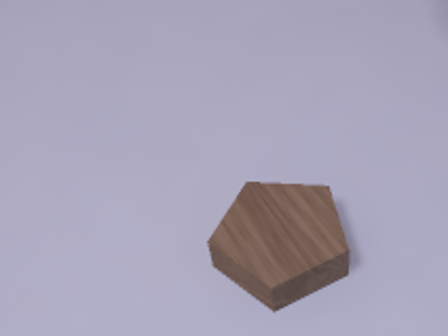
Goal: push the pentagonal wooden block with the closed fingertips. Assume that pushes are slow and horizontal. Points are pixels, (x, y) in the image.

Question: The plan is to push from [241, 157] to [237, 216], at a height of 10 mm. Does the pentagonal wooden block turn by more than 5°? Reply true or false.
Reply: true
